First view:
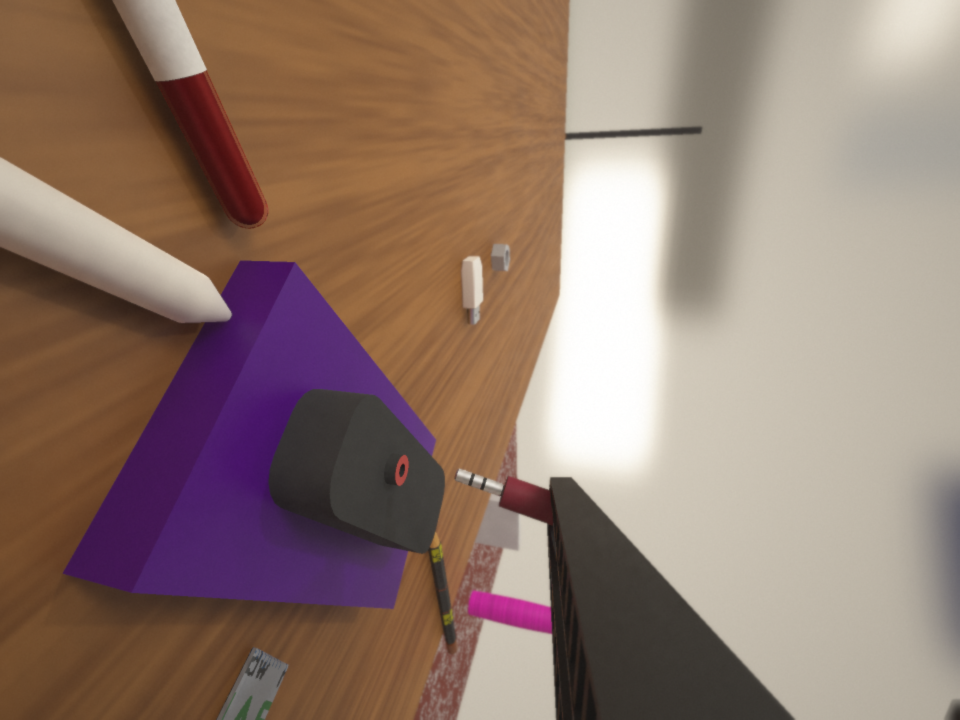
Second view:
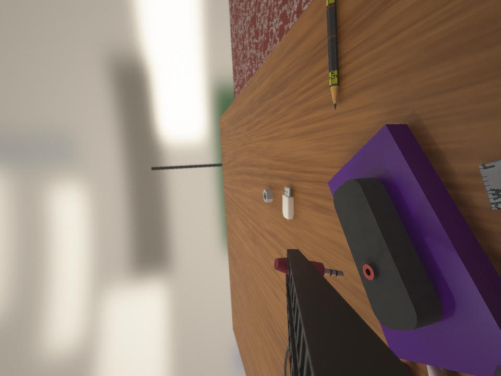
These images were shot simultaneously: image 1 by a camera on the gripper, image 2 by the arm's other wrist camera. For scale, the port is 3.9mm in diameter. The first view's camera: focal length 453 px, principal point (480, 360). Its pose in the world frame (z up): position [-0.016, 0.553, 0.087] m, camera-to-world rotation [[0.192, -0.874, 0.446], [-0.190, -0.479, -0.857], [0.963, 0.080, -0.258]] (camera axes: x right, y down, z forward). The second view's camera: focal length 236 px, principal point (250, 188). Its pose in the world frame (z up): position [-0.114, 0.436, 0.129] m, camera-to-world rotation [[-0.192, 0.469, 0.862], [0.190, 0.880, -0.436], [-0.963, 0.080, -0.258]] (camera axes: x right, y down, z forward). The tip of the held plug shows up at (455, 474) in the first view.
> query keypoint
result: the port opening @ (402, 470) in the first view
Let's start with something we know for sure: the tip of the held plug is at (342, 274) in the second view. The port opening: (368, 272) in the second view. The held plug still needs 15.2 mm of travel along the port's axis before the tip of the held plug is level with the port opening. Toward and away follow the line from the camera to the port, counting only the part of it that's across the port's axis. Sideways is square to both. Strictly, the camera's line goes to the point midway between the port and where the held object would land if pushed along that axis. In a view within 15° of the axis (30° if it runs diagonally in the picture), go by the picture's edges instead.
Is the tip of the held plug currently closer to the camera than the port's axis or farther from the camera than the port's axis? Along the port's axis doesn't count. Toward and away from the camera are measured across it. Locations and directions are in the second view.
farther

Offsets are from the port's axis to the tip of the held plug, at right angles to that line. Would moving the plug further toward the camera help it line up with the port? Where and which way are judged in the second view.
Yes

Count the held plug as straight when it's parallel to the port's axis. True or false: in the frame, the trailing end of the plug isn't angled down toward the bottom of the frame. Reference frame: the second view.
True

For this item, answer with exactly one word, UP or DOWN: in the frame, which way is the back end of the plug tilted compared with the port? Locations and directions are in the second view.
UP
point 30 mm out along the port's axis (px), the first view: (505, 486)
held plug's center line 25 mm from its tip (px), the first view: (541, 504)
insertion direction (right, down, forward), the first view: [-0.96, -0.08, 0.26]
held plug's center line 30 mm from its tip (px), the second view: (293, 266)
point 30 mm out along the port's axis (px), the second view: (320, 281)
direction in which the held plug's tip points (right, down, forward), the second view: [0.95, 0.22, 0.23]
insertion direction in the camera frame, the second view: [0.96, -0.08, 0.26]
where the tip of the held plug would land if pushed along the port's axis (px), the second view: (365, 269)
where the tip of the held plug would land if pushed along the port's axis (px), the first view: (405, 466)
